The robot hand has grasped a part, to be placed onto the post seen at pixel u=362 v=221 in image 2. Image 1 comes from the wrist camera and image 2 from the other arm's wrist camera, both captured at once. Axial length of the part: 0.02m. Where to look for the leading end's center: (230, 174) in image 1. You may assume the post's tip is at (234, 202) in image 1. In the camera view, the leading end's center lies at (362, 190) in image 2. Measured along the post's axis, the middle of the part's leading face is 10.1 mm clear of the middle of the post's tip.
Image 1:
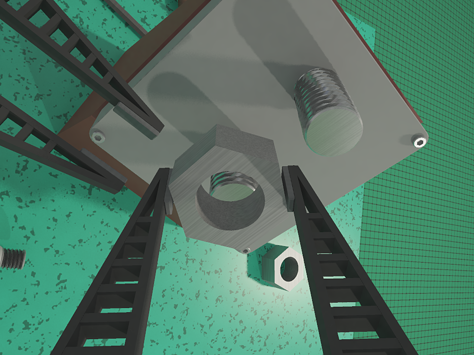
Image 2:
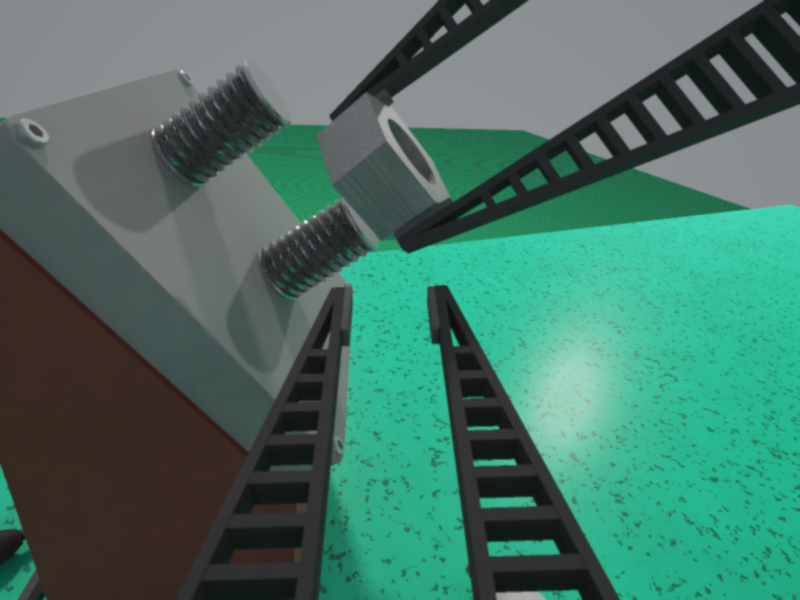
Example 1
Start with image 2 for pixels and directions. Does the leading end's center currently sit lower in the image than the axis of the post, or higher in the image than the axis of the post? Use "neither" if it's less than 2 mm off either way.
Higher

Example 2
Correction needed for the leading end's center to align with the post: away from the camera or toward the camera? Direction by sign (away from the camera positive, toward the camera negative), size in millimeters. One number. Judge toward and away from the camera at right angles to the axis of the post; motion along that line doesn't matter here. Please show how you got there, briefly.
Image 2: leading end at (362, 190), post at (362, 221)
Image 1: leading end at (230, 174), post at (234, 202)
Let g be the gap along the axis, d the offset away from image 2's camera, and s the offset downward in image 2
s ≈ -8.8 mm
In image 2 it looks 5.5 mm out along the axis: 0.98 g + 0.21 d = 5.5
In image 1 it looks -11.0 mm out along the axis: 0.65 g + 0.68 d + 0.34 s = -11.0
Solving: g = 10.2 mm, d = -21.6 mm
So: 21.6

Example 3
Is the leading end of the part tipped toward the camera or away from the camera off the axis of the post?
Away
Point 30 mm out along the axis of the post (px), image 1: (234, 252)
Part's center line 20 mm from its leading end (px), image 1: (230, 201)
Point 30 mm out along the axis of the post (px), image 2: (431, 178)
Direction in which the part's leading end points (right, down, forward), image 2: [-0.78, 0.51, 0.36]
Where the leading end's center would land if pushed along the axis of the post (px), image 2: (337, 206)
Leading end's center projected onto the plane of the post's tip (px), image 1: (230, 160)

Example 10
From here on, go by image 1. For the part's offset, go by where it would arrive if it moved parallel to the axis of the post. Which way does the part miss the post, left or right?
left

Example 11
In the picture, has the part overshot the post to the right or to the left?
It has overshot to the left.

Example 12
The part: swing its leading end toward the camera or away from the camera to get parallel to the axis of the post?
Toward
